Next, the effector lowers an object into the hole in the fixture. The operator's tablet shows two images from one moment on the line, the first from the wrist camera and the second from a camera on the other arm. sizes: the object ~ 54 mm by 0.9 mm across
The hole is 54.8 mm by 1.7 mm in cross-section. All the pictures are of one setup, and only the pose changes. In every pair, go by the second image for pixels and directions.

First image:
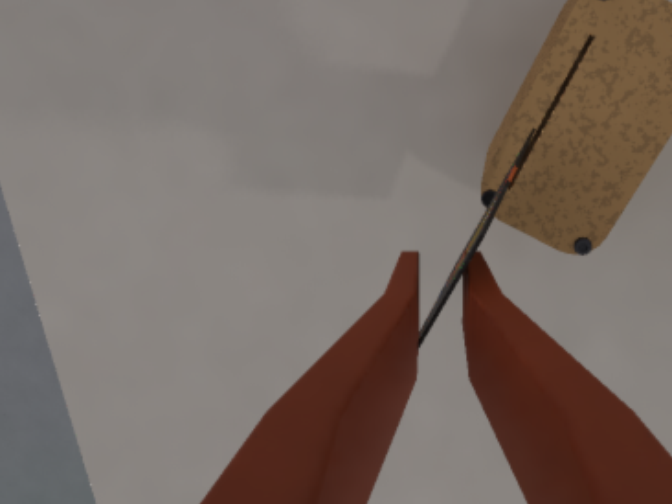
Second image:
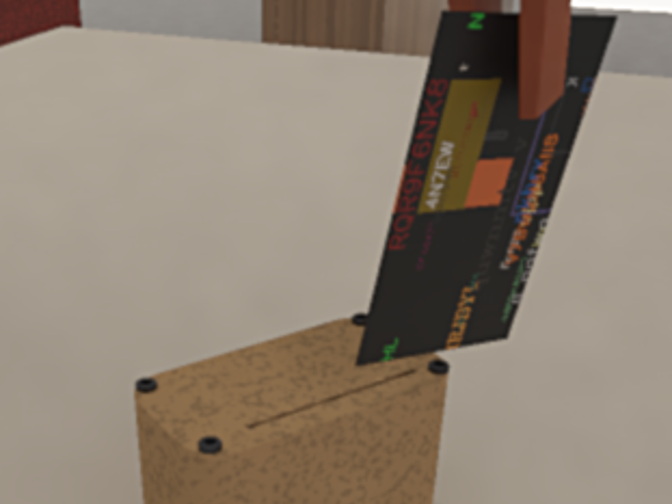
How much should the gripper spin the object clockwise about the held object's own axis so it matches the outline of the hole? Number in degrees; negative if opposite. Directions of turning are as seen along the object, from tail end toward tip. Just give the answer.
-1

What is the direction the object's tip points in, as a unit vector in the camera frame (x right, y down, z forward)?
[-0.13, 0.81, 0.58]

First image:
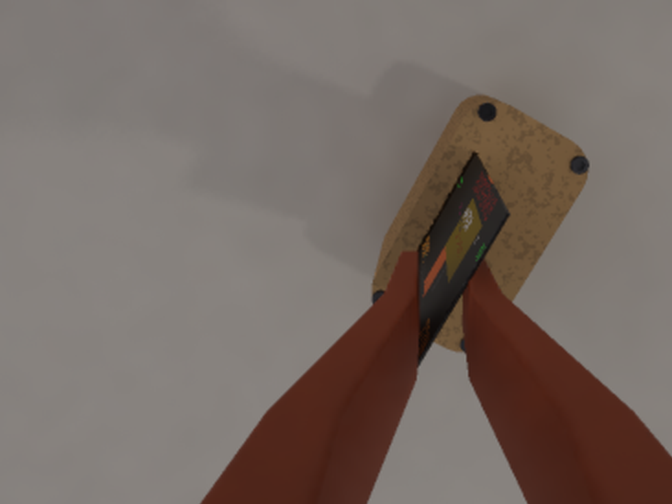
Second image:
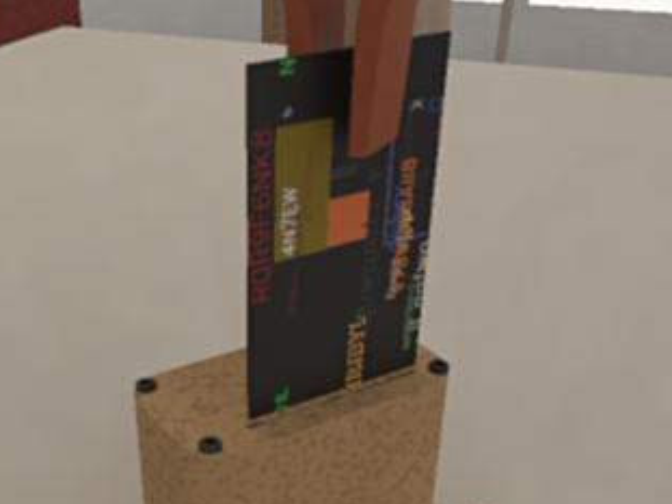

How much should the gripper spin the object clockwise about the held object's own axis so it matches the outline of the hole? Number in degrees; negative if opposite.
0

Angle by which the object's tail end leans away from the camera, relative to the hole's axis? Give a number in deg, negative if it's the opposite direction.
0

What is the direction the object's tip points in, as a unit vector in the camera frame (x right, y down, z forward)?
[0.02, 0.82, 0.57]

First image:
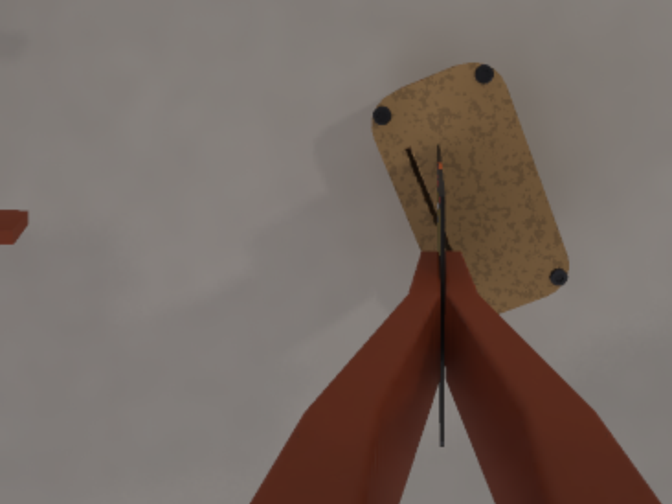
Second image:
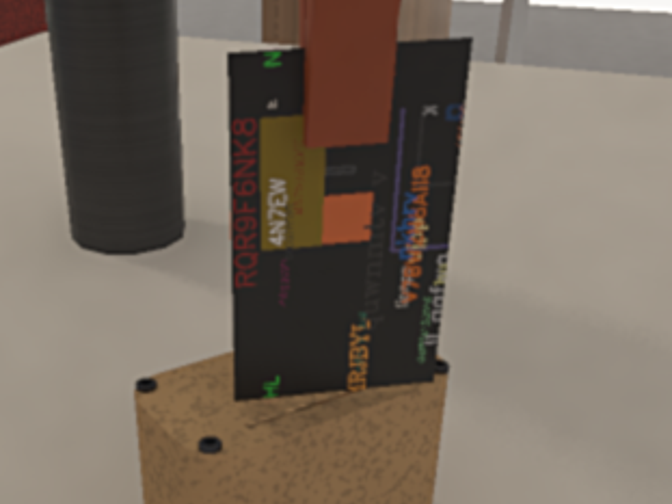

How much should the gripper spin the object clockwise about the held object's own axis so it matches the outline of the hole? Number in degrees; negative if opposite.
-22

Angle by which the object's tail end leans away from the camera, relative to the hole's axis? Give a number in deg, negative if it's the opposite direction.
0

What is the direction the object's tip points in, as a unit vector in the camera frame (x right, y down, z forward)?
[0.03, 0.82, 0.57]

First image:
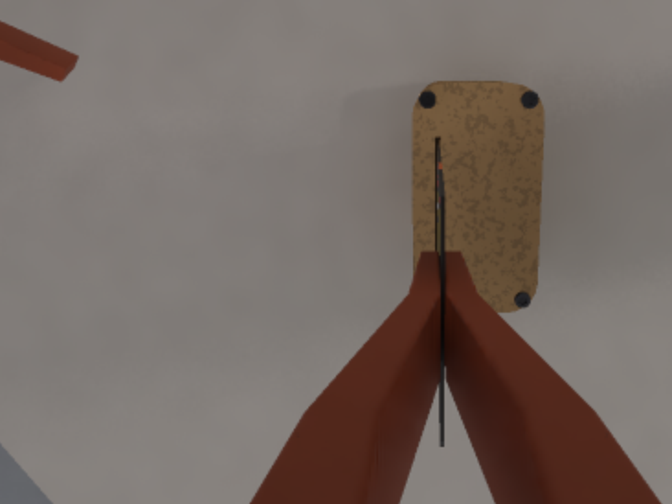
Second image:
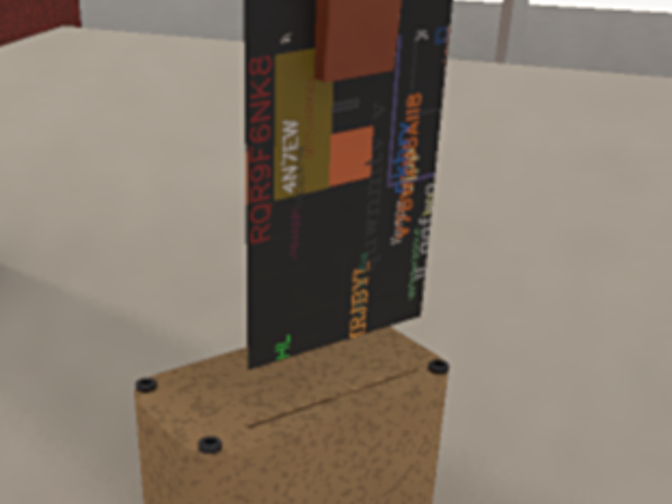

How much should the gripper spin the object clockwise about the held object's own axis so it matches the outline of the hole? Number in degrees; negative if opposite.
0

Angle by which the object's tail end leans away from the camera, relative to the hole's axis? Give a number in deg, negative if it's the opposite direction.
0

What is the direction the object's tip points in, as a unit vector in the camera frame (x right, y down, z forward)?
[0.03, 0.82, 0.57]

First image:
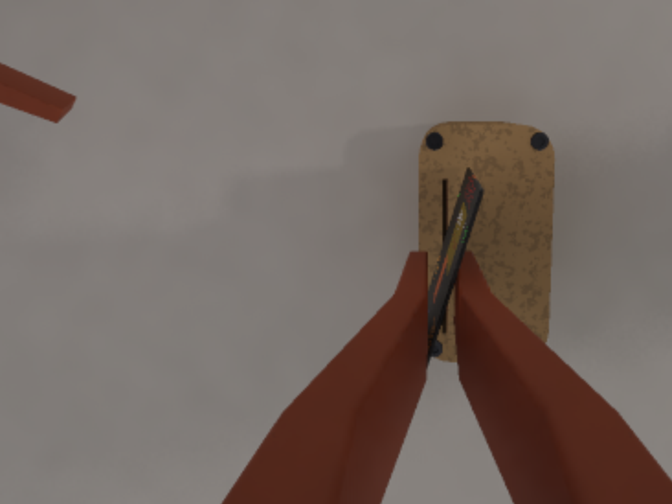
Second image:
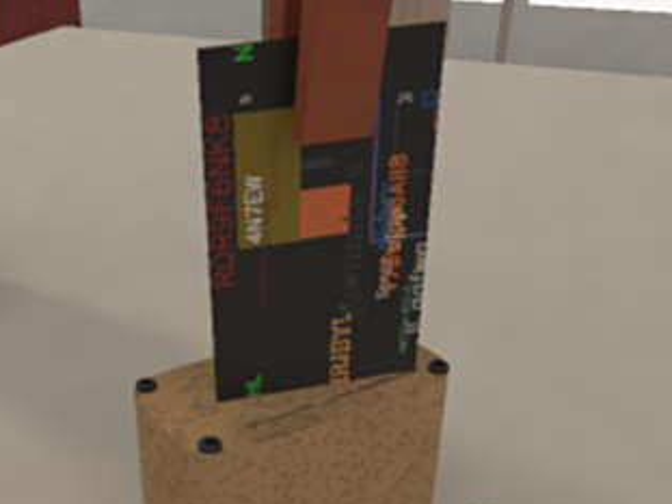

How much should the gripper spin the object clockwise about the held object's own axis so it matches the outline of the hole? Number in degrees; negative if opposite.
-17

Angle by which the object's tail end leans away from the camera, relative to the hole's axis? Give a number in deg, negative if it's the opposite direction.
-3

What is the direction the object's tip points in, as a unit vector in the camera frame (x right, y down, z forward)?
[0.05, 0.79, 0.61]
